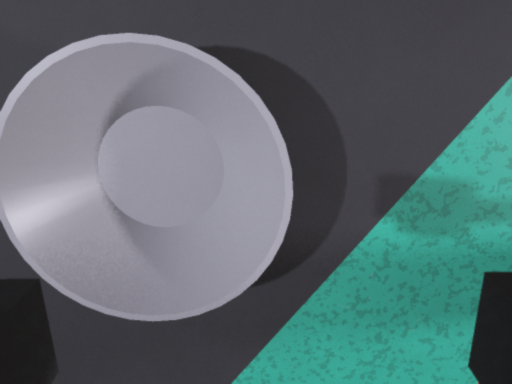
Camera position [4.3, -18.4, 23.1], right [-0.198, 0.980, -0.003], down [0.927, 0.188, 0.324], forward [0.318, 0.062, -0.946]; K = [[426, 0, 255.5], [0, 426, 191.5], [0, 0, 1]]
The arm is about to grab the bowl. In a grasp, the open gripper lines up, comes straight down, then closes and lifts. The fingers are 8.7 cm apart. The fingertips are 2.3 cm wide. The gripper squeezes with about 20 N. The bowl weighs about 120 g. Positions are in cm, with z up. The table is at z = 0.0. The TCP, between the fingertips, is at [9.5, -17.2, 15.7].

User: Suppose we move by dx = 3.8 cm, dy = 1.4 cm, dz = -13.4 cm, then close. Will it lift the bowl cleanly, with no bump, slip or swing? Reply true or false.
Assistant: false

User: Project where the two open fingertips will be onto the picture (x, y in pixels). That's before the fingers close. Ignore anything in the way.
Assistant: [190, 232] and [352, 230]

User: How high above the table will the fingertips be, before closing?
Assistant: 2.2 cm
